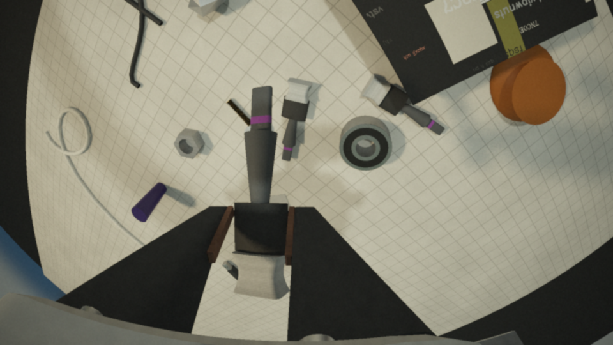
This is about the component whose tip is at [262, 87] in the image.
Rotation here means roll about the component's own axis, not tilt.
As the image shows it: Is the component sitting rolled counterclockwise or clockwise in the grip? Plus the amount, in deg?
Counterclockwise, 18 deg
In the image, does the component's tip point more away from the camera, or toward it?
Away
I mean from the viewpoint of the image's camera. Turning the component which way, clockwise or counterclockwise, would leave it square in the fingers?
Clockwise
